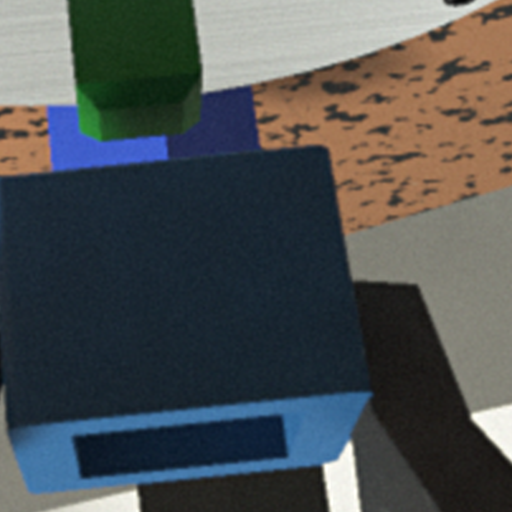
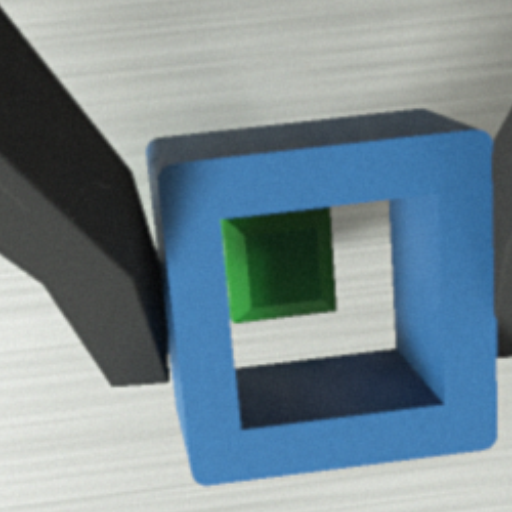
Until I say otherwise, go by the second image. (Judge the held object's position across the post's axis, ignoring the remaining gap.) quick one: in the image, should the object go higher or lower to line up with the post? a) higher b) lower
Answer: b
